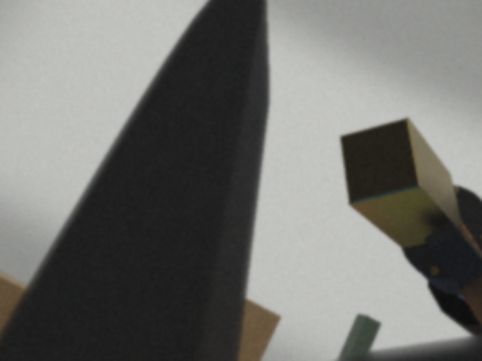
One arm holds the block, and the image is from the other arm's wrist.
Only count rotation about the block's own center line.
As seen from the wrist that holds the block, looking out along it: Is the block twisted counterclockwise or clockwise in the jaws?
counterclockwise
